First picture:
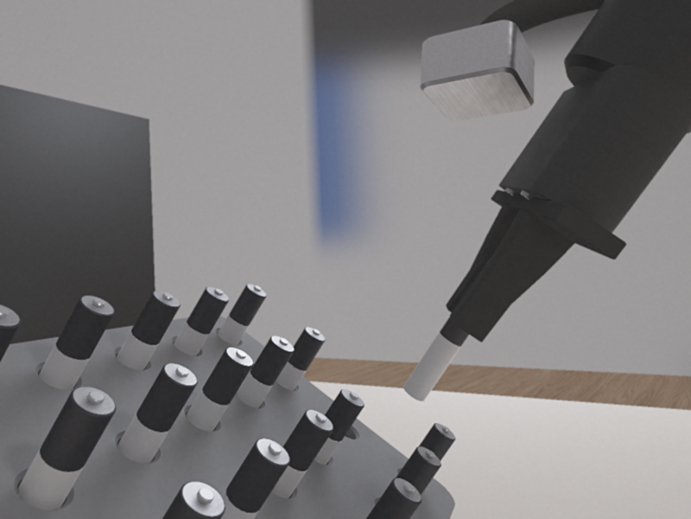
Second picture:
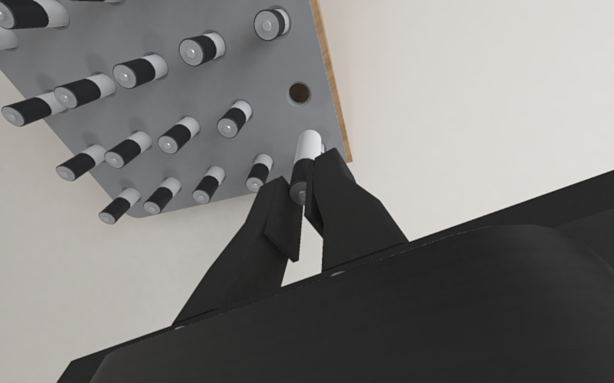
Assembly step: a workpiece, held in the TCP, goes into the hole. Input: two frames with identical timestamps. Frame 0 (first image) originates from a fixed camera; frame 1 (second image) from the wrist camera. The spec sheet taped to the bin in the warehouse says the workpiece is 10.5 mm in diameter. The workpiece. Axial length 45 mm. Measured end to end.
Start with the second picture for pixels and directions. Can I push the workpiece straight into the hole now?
Not yet. Shift the workpiece 10.1 mm left and 11.4 mm to the near side. Then guide it straight in.
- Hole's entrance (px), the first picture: [346, 428]
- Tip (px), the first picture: [413, 394]
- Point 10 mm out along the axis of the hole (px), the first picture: [358, 410]
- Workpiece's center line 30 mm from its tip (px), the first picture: [452, 335]
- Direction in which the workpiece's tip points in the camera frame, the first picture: [-0.52, 0.84, 0.17]
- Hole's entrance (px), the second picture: [298, 94]
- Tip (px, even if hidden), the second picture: [310, 140]
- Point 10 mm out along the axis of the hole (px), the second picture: [296, 99]
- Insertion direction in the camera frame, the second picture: [0.06, -0.57, 0.82]
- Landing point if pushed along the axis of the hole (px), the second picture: [312, 119]
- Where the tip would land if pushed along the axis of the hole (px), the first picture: [376, 448]
